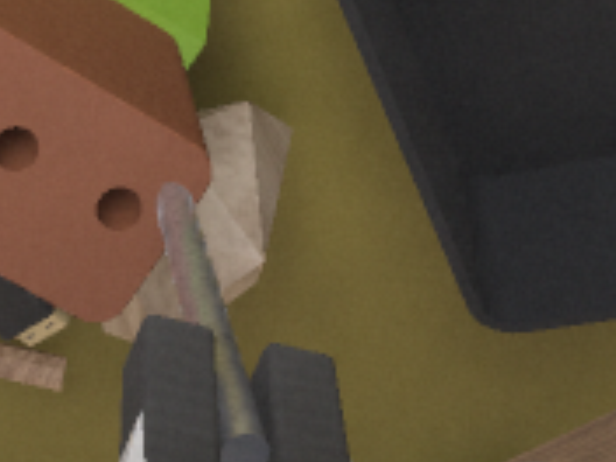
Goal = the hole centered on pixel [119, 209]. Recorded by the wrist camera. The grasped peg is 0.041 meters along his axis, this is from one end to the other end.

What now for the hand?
Tilt the grasped peg's tail end 3 degrees to the left, pivoting on its tip. Shift the grasped peg 6.6 mm to the left and 3.2 mm away from the viewer. Then slide it straight in.

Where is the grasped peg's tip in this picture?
[170, 190]

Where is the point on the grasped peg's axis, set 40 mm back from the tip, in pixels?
[241, 445]

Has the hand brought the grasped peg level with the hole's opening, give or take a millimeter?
No

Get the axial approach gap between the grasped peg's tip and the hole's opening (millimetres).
3.4 mm

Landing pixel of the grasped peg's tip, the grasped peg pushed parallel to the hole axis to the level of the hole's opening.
[167, 176]
